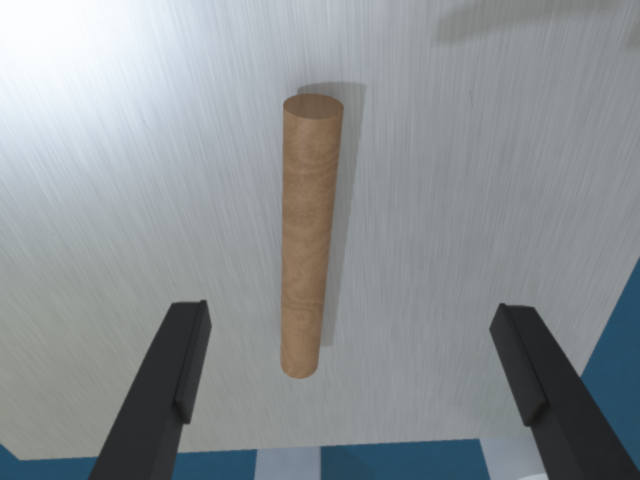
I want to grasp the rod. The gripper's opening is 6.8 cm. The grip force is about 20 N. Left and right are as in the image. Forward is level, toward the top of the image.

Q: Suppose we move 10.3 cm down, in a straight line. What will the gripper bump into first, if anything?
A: Nothing

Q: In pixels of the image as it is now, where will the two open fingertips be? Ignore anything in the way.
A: (254, 120) and (419, 123)

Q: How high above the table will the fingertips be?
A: 2.4 cm

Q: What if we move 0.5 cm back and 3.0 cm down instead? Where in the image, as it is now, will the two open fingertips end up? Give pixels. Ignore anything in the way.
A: (230, 247) and (459, 250)

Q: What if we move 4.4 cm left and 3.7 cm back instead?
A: (79, 398) and (313, 399)

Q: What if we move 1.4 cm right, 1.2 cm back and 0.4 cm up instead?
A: (268, 357) and (540, 359)

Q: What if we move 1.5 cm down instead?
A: (220, 268) and (476, 271)

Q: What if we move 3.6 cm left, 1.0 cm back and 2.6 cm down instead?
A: (107, 267) and (337, 269)

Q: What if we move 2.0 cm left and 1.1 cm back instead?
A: (138, 340) and (406, 343)

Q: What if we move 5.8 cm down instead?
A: (240, 180) and (442, 183)
